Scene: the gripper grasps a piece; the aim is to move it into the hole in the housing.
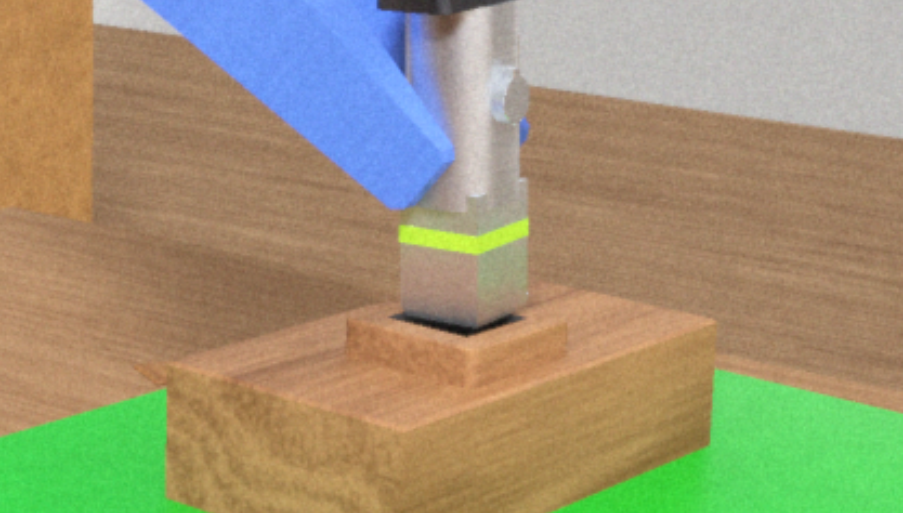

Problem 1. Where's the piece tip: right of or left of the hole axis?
right

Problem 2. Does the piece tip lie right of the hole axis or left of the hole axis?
right

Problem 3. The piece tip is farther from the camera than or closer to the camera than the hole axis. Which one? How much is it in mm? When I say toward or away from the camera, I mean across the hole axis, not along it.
farther, 2 mm

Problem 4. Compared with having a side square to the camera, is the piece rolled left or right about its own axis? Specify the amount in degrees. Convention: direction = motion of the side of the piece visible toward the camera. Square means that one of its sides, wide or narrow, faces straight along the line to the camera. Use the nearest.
left, 34°

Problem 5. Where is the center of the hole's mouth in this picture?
(457, 317)

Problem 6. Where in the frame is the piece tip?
(464, 312)

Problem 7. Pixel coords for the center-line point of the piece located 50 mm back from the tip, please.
(462, 45)

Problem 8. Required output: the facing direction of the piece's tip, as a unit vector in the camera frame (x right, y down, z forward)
[0.02, 0.98, 0.22]

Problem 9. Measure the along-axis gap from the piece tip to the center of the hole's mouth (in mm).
1 mm

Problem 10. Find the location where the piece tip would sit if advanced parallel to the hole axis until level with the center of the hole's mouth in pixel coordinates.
(464, 315)
